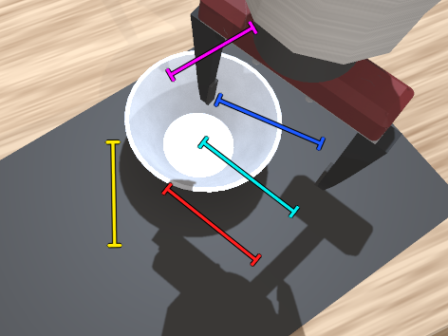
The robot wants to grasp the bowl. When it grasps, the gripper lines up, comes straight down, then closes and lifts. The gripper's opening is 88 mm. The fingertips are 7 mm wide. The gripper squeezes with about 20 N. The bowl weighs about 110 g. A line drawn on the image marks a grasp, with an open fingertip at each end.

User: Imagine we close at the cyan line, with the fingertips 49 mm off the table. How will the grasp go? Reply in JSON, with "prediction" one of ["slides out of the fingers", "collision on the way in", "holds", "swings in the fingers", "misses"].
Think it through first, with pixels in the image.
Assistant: Open fingertips: [203, 142] and [294, 211]
Way in: clear.
The fingers overlap it by 7 mm from their tips.
Width at the pads: 8 mm
Once gripped, the pads press on it about 20° from head-on.
Weight: about 110 g
Center of mass: [200, 134], 59 mm horizontally from the middle of where it's gripped
That's more twist than the pads can resist.
Answer: {"prediction": "swings in the fingers"}
